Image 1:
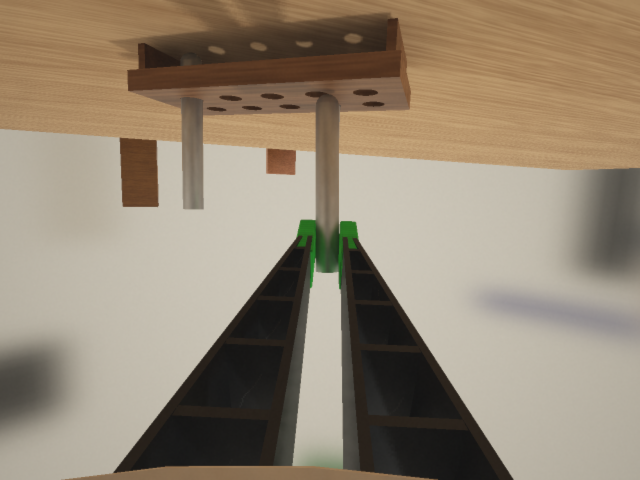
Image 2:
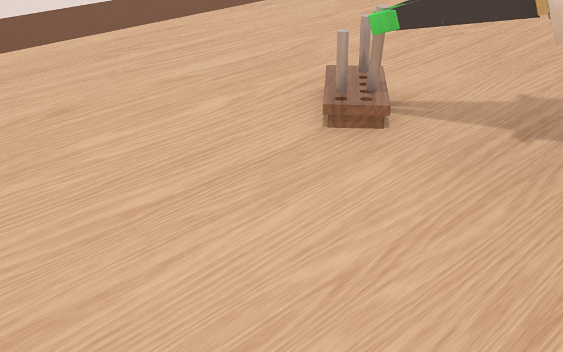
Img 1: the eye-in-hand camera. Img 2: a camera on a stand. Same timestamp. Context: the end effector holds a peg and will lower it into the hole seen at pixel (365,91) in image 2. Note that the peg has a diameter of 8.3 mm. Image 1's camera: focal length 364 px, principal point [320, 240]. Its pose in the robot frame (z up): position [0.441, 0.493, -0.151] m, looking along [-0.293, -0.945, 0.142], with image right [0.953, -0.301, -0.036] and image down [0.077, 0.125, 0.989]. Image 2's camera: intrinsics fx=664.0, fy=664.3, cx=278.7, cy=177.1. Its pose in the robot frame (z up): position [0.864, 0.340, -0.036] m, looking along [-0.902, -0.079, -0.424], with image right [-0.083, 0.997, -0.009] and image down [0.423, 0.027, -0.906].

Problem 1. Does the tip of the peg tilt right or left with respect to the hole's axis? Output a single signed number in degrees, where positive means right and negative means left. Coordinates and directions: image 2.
-4
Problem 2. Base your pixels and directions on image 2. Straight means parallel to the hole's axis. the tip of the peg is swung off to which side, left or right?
left
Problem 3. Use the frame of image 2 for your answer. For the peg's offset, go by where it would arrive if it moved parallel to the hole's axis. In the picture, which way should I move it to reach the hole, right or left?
left
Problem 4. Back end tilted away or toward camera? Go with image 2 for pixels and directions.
toward
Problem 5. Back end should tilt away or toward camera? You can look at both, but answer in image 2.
away
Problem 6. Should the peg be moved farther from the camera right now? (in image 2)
Yes
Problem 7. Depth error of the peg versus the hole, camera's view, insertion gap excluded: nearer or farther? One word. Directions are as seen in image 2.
nearer
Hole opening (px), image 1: [317, 94]
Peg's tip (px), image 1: [327, 94]
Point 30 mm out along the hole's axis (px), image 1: [314, 178]
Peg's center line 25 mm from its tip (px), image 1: [327, 167]
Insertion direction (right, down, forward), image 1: [0.04, -0.99, -0.14]
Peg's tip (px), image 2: [371, 92]
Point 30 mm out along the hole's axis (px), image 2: [367, 50]
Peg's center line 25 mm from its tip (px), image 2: [375, 58]
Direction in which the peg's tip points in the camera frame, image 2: [-0.06, 0.87, 0.48]
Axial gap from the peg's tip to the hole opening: 1.2 mm
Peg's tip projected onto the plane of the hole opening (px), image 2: [371, 93]
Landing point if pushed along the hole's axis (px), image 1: [327, 91]
